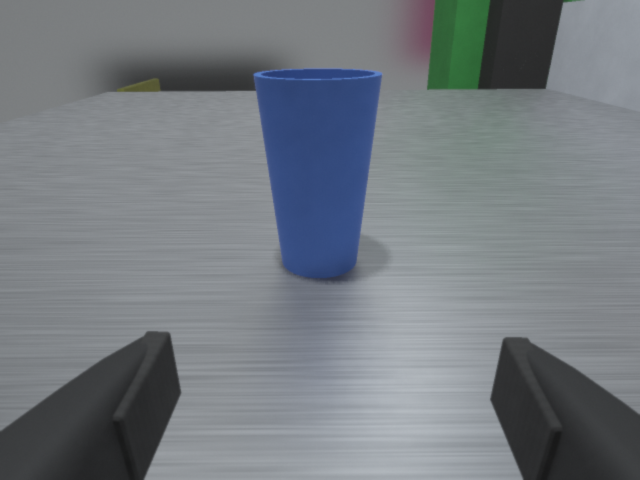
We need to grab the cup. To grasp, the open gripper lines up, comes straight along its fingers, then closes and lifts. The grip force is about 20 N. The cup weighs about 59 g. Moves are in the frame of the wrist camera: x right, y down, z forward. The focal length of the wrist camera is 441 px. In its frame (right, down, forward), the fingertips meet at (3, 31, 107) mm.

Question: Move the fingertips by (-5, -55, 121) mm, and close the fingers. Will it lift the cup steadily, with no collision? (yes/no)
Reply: no

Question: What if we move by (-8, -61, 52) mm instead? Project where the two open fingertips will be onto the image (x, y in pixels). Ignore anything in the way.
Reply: (202, 155) and (416, 155)
